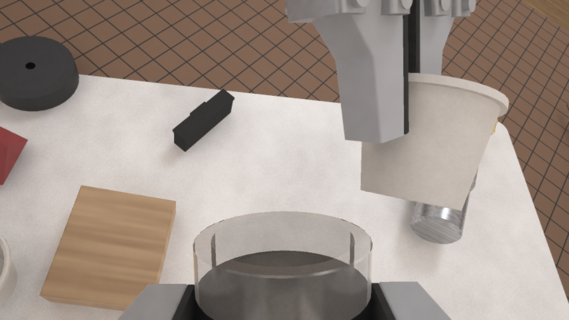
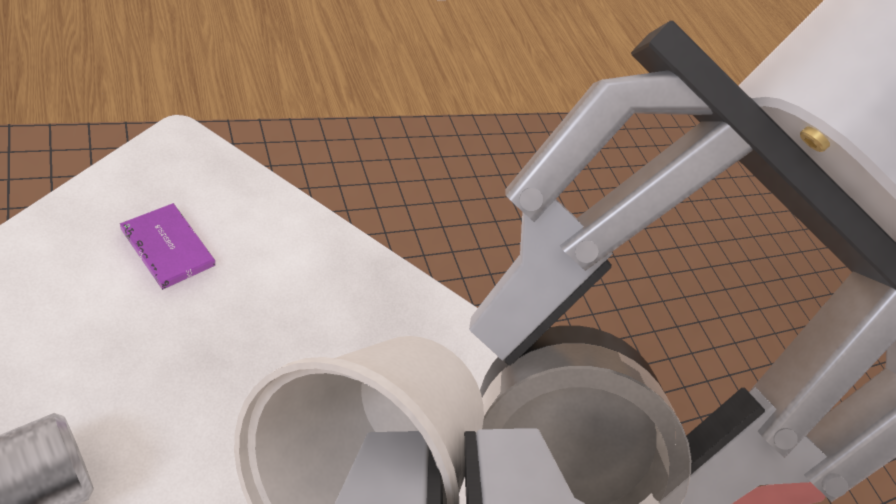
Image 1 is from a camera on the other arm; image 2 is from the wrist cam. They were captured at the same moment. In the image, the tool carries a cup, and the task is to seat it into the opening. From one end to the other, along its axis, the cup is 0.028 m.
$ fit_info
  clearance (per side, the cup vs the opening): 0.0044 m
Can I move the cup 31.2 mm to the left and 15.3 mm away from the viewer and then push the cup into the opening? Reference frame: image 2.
Not yet. That move goes the wrong way. Tilt the cup's rear end 17° to the right, pivoting on its leading end. Shift the cup 31.2 mm to the right and 15.3 mm away from the viewer. Then guide it straight in.
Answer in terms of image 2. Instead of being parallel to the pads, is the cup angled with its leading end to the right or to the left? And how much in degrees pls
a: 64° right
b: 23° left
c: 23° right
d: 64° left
c
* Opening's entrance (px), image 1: (282, 236)
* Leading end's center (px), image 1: (409, 200)
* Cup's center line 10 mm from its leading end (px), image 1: (416, 163)
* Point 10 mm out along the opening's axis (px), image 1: (282, 196)
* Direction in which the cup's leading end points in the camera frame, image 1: [-0.20, 0.98, -0.04]
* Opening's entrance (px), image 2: (579, 468)
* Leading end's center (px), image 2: (419, 401)
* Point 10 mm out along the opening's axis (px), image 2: (584, 498)
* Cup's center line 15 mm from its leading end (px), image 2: (380, 439)
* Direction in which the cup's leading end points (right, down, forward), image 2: [0.39, -0.21, 0.90]
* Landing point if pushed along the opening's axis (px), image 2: (423, 386)
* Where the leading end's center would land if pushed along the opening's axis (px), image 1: (408, 223)
